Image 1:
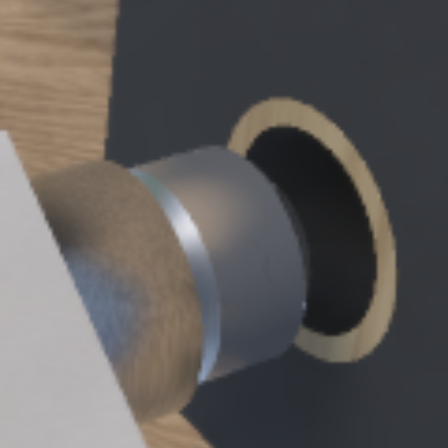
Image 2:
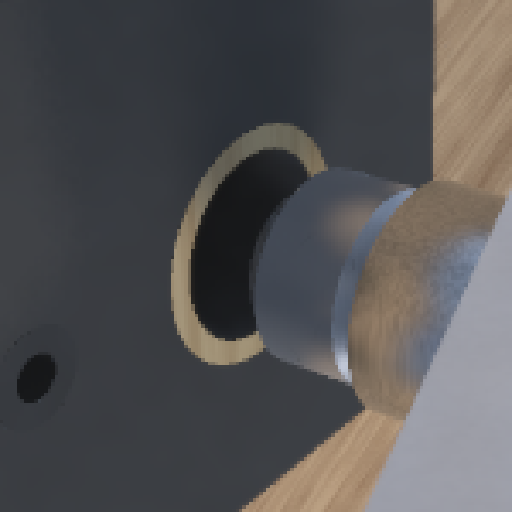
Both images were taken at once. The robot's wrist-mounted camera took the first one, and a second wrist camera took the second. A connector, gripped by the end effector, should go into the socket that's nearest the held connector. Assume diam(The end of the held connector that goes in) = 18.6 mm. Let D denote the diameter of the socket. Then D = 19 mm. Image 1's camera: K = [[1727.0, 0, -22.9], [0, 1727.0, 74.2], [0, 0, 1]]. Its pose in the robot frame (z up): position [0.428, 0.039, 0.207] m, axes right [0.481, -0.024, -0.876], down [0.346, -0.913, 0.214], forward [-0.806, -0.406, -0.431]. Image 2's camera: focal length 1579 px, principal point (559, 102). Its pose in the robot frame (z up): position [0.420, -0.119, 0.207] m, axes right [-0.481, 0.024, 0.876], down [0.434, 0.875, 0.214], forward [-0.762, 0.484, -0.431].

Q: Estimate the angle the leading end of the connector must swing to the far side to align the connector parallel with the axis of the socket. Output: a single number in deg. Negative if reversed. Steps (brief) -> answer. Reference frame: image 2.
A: If it were straight, the connector would be seen about 57° from end-on
It's seen about 57° from end-on
Its back end leans 57 - 57 = 0°
Answer: 0

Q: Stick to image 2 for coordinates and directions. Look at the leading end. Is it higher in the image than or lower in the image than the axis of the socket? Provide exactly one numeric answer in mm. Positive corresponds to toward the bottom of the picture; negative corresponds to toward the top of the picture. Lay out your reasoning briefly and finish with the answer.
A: Leading end at (293, 256), socket at (255, 244)
Gap along the axis ≈ 4.6 mm
Pushed straight in, it lands at (255, 244)
Its miss has a component of 0.4 px toward the bottom of the picture
Scale that way ≈ 10.6 px/mm
Offset = 0.4 / 10.6 = 0.0 mm
Answer: 0.0
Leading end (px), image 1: (262, 243)
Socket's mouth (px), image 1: (304, 230)
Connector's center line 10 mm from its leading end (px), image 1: (166, 274)
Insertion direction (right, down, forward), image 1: [0.88, -0.21, 0.43]
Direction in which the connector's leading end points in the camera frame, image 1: [0.88, -0.21, 0.43]
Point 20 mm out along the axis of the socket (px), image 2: (431, 300)
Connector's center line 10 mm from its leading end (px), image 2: (381, 285)
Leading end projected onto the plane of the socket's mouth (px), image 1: (304, 230)
